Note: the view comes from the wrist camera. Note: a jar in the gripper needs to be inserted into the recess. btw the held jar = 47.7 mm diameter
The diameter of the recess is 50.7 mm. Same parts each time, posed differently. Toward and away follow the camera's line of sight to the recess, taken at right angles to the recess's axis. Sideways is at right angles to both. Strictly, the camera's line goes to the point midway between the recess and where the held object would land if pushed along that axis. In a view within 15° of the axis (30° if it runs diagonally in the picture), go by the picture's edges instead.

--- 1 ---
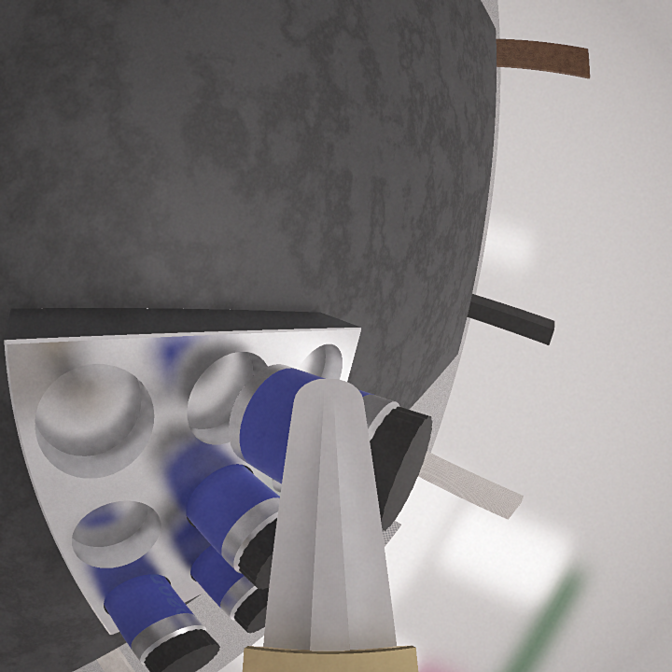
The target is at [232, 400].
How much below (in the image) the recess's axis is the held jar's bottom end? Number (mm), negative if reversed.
-4.6
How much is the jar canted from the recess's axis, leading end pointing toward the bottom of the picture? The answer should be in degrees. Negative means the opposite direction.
+7
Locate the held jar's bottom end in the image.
[265, 413]
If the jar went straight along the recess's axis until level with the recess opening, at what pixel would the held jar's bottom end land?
[240, 395]
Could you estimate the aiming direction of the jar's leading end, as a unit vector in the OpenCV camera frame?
[-0.84, -0.21, 0.50]

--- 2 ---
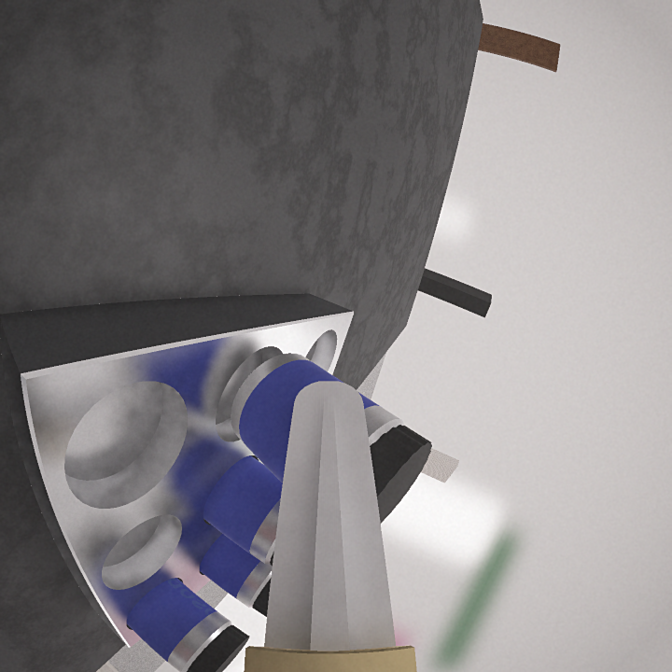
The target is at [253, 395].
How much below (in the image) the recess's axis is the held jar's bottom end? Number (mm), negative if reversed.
-3.7
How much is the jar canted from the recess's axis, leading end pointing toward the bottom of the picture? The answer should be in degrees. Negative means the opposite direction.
-9
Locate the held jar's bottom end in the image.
[272, 397]
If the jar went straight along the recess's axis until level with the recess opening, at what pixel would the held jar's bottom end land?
[257, 389]
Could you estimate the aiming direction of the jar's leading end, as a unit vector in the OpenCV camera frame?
[-0.72, -0.40, 0.57]

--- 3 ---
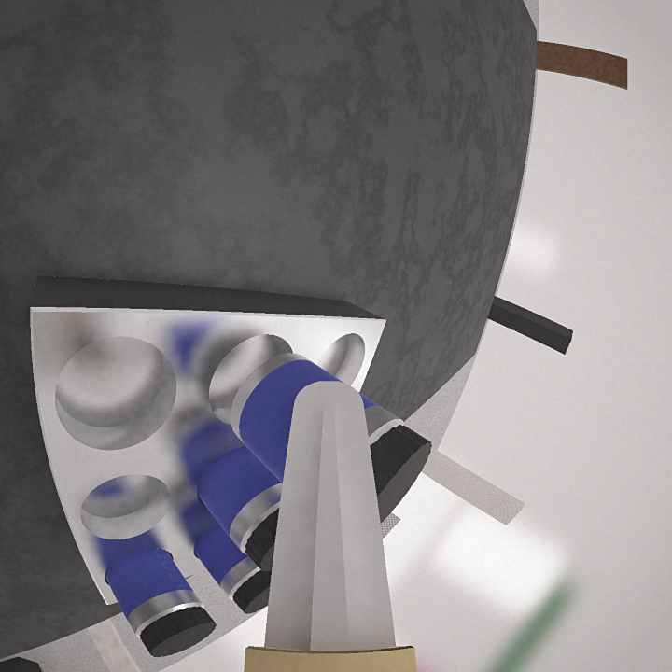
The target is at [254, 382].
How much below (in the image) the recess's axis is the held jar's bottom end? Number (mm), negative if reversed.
0.0
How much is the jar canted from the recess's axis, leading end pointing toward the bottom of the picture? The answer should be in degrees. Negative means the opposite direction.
0
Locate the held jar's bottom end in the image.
[272, 397]
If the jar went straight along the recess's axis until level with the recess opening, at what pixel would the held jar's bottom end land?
[254, 382]
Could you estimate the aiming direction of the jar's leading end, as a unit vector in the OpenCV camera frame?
[-0.72, -0.40, 0.57]

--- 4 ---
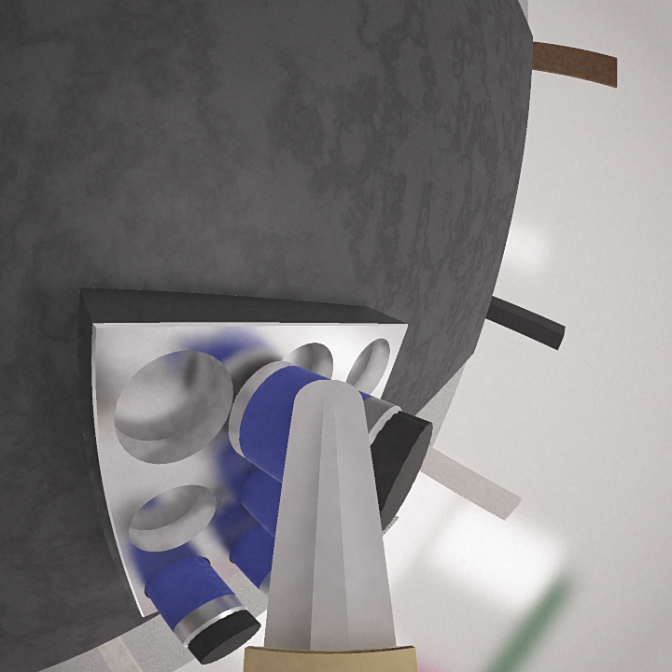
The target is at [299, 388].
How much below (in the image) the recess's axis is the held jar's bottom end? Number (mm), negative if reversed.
+17.8
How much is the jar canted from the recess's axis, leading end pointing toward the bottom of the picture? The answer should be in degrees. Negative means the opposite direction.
+9
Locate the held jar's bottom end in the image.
[266, 409]
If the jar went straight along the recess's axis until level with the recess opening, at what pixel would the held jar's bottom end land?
[261, 405]
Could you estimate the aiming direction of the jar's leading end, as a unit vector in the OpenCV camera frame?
[-0.83, -0.27, 0.50]

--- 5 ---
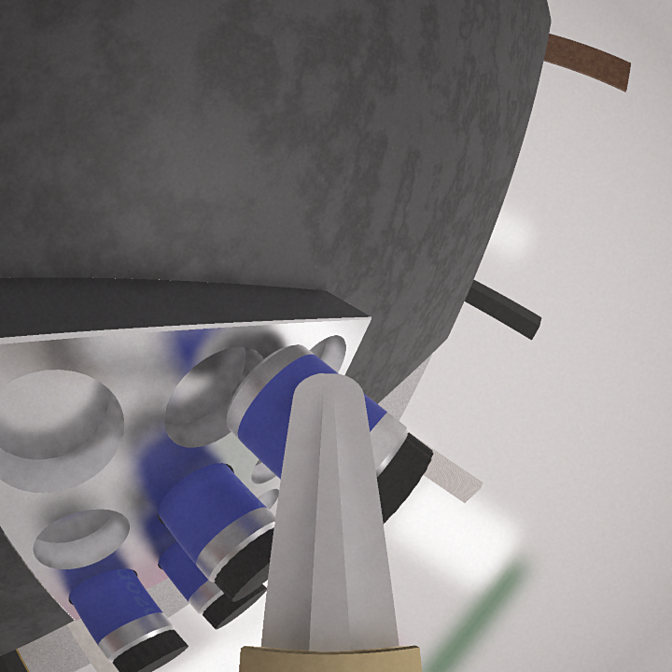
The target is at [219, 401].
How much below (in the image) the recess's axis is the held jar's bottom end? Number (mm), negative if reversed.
-17.8
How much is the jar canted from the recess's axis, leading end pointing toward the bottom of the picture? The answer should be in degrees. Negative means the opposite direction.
0
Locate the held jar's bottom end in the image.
[266, 387]
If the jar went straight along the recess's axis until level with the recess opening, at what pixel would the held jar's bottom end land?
[258, 380]
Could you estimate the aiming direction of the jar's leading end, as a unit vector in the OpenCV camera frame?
[-0.76, -0.58, 0.30]

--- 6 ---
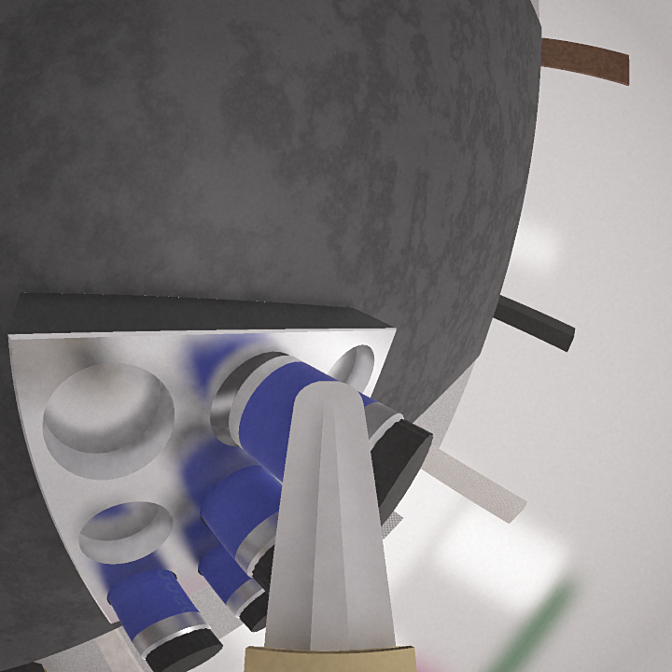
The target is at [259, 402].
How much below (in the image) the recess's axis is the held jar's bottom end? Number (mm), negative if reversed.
-2.8
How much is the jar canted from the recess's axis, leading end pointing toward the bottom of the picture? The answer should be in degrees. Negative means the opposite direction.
+5
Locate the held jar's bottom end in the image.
[268, 402]
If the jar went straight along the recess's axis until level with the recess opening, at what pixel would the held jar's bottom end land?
[265, 399]
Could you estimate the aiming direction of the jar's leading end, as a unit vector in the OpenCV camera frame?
[-0.78, -0.36, 0.51]

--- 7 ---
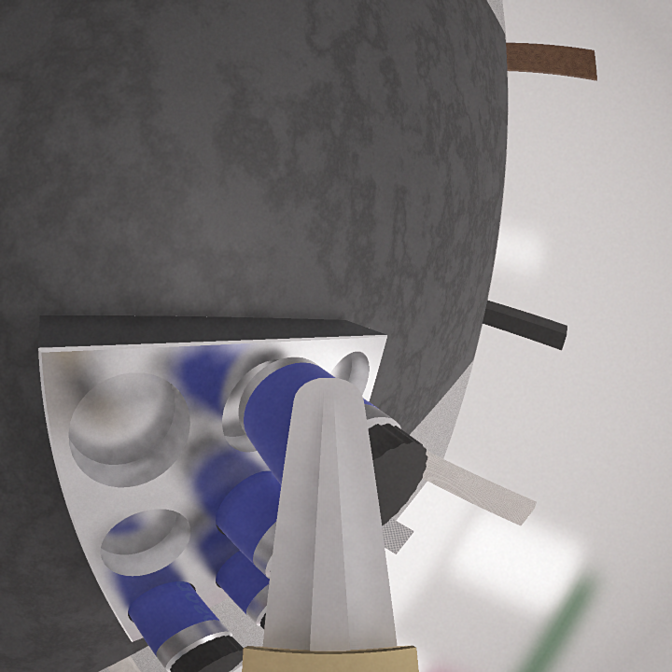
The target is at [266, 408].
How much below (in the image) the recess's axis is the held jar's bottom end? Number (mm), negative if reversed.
-7.6
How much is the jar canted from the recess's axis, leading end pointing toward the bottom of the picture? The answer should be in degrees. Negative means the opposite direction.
-10
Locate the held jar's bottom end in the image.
[283, 401]
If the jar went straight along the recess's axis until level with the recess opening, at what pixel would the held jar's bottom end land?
[275, 395]
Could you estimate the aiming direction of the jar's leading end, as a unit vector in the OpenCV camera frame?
[-0.58, -0.33, 0.75]

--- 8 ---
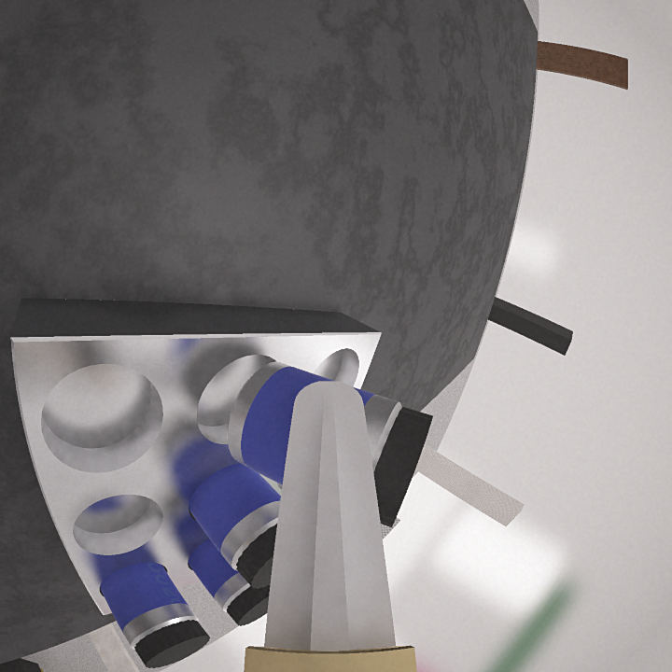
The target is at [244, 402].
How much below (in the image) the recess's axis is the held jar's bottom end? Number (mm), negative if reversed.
-1.7
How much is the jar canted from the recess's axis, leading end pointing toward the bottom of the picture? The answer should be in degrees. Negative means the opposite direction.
+17
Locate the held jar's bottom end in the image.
[259, 412]
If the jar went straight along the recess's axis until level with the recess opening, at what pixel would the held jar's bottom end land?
[242, 395]
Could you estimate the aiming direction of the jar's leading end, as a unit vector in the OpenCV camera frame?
[-0.90, -0.25, 0.35]
